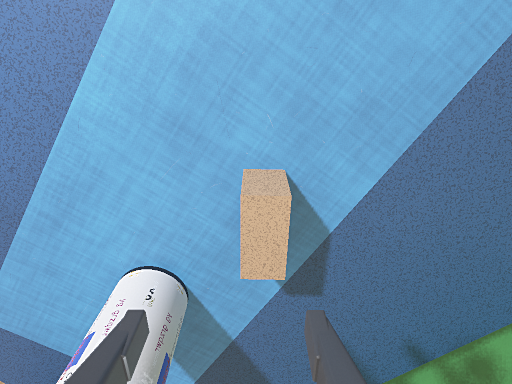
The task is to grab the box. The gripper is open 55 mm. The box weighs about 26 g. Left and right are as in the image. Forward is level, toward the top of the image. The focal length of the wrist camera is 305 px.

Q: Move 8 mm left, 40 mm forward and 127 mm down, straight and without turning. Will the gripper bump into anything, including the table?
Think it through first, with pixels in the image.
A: Path of the gripper's tip: [226, 321] to [228, 128]
Height above the table: 143 mm to 16 mm
Nothing is in the way.
Answer: No.
